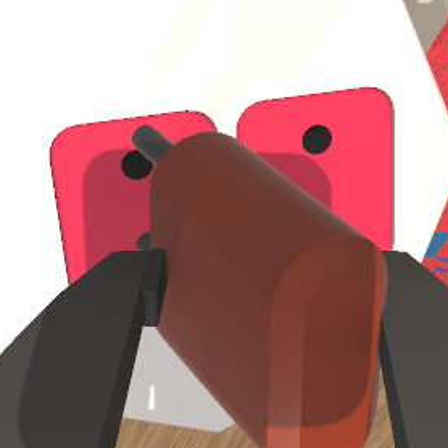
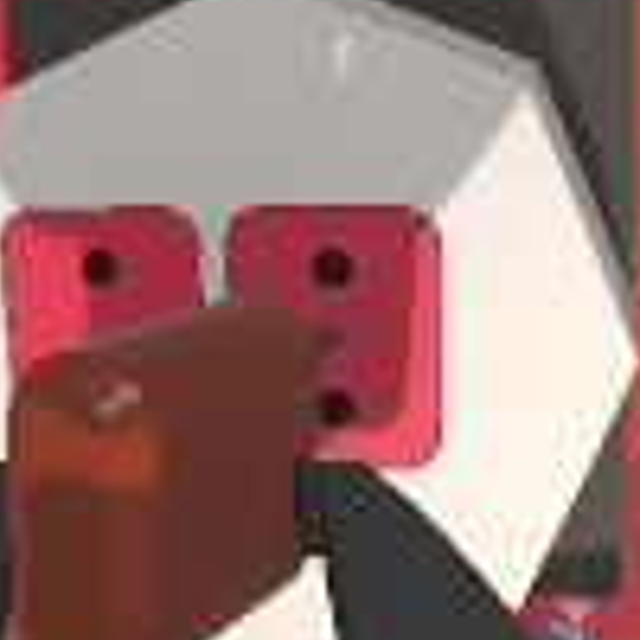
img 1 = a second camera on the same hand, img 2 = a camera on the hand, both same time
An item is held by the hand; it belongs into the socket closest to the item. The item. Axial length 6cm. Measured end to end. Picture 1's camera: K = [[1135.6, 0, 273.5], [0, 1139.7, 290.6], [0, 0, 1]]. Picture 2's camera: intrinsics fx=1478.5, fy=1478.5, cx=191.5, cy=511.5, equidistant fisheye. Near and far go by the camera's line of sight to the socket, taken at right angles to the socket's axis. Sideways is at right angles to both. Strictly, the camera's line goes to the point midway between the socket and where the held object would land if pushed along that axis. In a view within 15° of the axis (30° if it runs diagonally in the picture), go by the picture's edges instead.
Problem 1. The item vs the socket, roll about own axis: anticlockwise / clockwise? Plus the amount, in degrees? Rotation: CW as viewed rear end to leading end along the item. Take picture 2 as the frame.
clockwise, 3°
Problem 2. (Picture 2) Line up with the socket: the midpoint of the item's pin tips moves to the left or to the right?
left
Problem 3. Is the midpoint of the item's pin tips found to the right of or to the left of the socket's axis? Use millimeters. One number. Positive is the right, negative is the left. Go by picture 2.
3.8
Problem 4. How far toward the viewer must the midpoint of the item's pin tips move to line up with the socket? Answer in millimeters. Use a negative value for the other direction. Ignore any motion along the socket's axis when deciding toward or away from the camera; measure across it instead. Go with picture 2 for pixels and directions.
6.5
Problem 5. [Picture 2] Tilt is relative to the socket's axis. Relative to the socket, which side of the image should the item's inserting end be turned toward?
Left
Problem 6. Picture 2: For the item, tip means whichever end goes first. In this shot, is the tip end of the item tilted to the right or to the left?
It's tilted to the right.
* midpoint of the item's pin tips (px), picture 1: [145, 190]
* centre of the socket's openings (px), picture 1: [143, 216]
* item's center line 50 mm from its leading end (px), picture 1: [297, 335]
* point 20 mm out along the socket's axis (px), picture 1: [162, 265]
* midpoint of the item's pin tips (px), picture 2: [325, 409]
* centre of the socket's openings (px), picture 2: [333, 339]
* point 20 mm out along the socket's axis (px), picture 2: [306, 381]
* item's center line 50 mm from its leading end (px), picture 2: [119, 515]
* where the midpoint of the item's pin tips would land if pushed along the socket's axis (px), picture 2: [333, 394]
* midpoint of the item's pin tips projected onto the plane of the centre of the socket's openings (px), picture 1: [139, 175]
